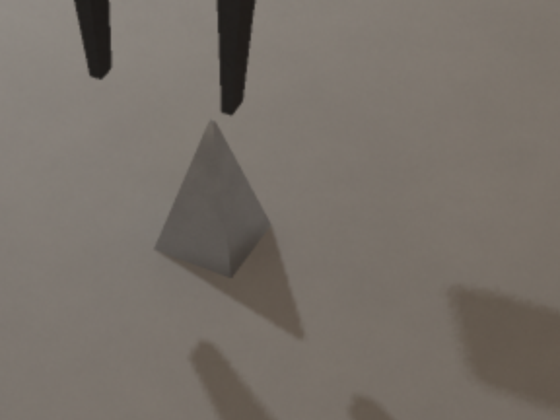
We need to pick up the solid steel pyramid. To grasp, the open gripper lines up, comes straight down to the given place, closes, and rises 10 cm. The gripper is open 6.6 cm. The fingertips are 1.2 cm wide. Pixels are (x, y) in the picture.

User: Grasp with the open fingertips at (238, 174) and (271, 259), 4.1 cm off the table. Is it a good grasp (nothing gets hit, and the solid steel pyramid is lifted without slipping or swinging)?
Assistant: No.
